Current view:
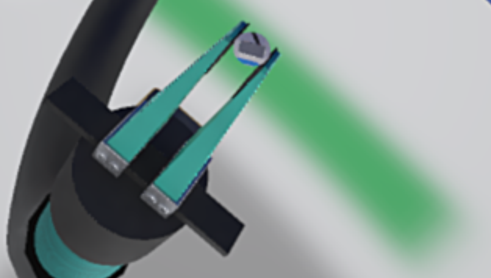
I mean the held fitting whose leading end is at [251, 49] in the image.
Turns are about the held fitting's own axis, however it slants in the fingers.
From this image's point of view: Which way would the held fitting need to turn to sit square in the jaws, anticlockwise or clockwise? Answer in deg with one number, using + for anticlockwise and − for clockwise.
-26
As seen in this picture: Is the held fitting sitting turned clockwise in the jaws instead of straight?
no
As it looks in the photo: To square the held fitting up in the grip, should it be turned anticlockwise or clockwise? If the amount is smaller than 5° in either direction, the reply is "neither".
clockwise
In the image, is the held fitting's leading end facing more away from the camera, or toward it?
toward
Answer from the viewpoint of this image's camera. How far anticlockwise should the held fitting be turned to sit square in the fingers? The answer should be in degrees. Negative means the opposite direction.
-26
